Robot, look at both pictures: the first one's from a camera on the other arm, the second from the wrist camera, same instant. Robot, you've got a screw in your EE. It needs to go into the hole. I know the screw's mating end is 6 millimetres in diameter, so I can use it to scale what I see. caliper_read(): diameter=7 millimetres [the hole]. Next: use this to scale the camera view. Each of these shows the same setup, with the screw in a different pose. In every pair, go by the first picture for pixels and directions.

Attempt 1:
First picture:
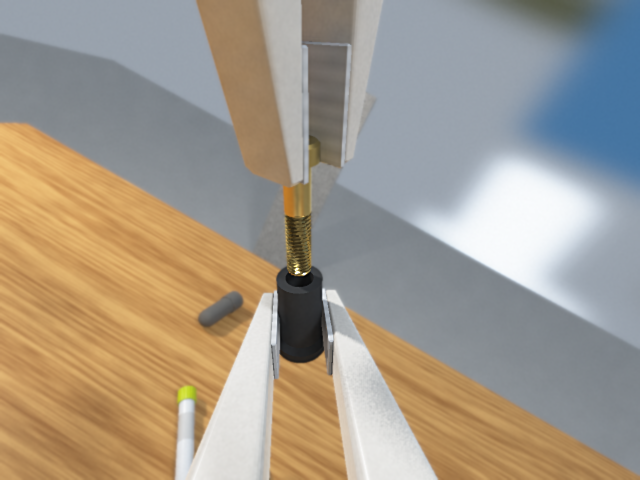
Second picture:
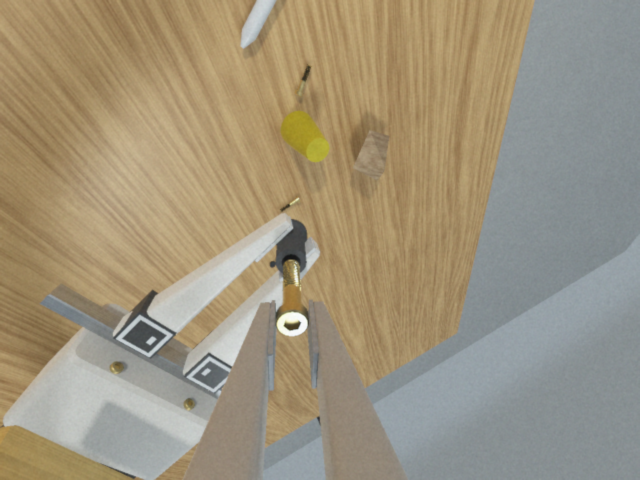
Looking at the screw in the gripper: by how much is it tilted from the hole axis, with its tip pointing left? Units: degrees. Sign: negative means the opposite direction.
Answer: 0
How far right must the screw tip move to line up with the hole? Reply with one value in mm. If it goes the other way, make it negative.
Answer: 0.0
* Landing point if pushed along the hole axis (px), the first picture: (299, 277)
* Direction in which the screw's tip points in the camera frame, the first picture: [-0.02, 0.82, 0.57]
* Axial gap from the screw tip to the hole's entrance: 2.8 mm

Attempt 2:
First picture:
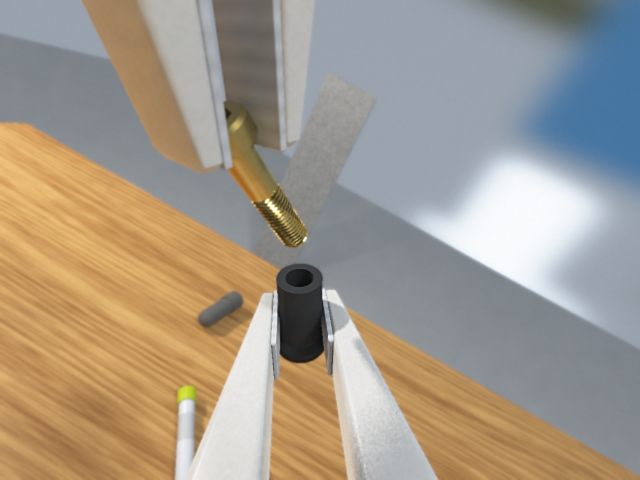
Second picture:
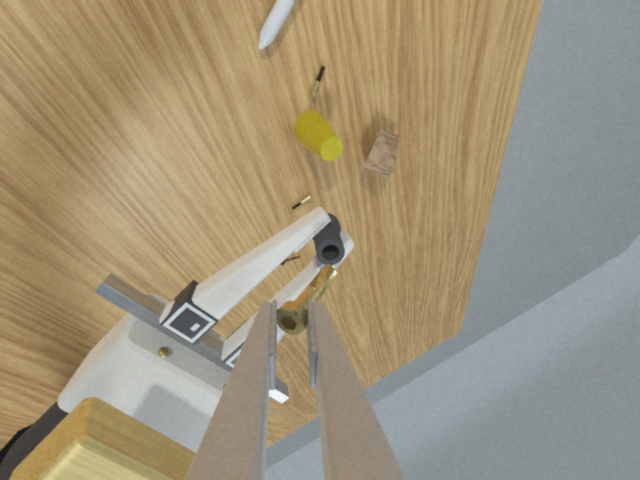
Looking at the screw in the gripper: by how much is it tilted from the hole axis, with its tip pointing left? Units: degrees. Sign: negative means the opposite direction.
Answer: -20
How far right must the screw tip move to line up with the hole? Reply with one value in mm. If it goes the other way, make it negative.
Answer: 0.7
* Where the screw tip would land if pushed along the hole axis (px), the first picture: (296, 282)
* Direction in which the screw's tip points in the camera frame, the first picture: [0.30, 0.51, 0.80]
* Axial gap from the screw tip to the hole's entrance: 13.0 mm

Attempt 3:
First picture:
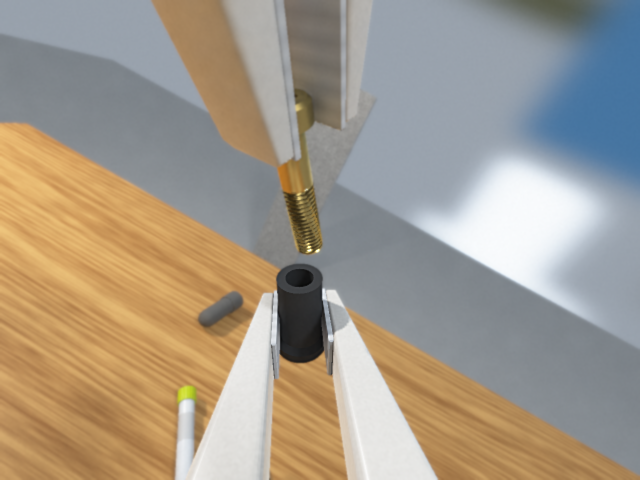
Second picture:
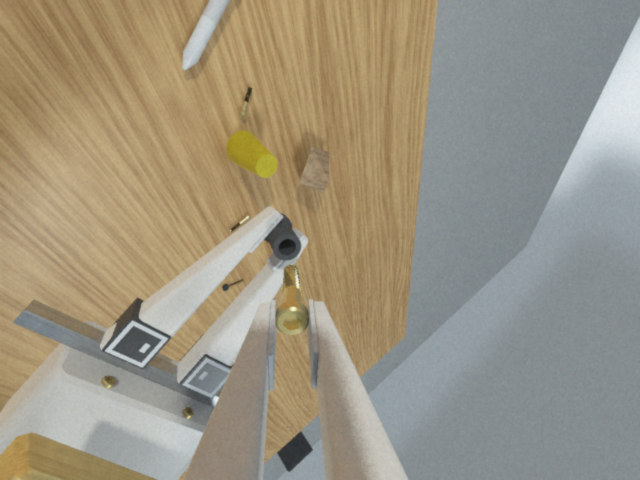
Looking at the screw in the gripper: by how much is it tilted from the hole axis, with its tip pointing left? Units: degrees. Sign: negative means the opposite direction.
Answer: -8
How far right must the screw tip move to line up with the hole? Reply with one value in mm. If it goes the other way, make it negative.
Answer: -2.4
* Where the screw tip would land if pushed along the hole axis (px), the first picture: (309, 287)
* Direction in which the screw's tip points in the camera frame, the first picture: [0.11, 0.70, 0.70]
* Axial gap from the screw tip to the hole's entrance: 12.1 mm
